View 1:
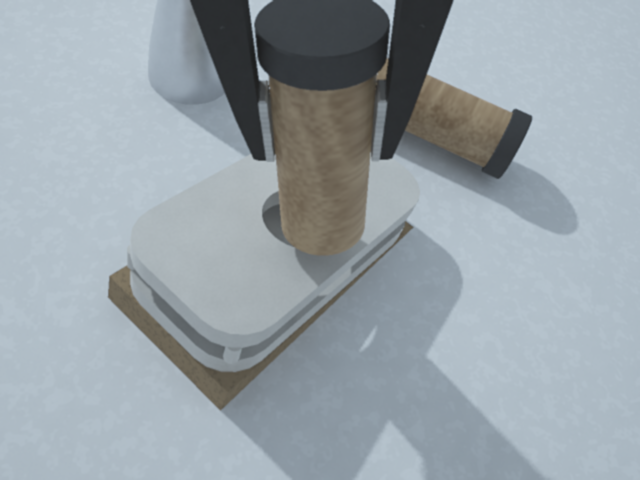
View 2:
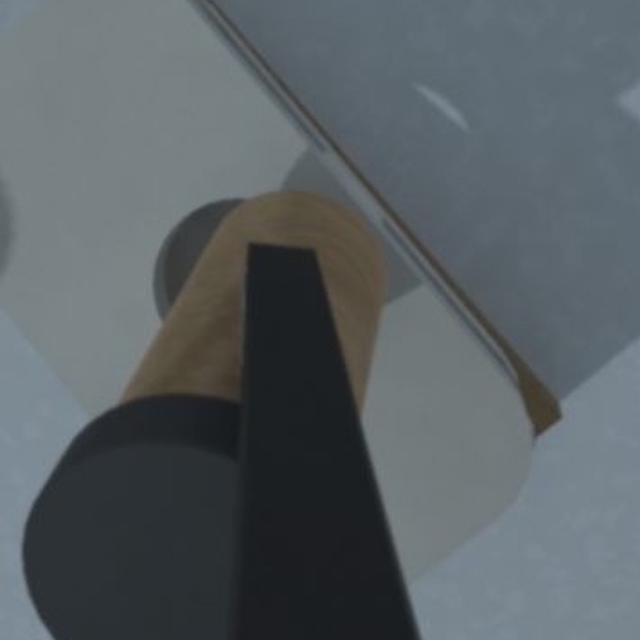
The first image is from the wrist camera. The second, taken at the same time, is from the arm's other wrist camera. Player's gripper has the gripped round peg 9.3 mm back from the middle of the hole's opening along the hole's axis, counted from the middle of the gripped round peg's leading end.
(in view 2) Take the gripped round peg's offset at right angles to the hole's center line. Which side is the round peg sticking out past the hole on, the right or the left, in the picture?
right
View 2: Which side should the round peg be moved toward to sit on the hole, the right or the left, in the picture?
left
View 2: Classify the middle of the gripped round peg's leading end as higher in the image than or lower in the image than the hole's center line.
higher
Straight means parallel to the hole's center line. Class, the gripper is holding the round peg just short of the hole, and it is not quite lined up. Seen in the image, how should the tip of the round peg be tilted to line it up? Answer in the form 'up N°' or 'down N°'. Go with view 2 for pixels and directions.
down 14.5°
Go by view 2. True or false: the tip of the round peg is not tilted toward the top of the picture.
False
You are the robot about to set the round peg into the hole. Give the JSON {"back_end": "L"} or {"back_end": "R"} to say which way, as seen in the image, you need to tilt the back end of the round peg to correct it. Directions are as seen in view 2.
{"back_end": "R"}
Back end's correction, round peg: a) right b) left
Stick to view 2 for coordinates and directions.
a
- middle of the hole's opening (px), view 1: (301, 217)
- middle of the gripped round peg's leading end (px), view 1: (323, 223)
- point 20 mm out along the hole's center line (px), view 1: (315, 177)
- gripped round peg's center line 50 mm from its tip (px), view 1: (322, 98)
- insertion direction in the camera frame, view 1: [-0.25, 0.63, 0.74]
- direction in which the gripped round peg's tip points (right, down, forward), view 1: [0.01, 0.65, 0.76]
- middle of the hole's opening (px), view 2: (239, 286)
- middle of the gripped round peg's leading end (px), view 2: (295, 275)
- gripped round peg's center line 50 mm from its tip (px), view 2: (227, 456)
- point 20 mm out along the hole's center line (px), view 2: (216, 311)
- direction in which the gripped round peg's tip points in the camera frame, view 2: [0.19, -0.33, 0.93]
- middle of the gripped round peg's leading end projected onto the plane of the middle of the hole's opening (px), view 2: (302, 264)
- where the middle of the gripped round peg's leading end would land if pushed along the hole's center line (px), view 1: (316, 240)
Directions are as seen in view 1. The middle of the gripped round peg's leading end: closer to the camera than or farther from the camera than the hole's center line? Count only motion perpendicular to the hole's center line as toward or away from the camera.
closer
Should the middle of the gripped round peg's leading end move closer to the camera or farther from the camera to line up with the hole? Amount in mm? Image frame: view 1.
farther, 8.0 mm
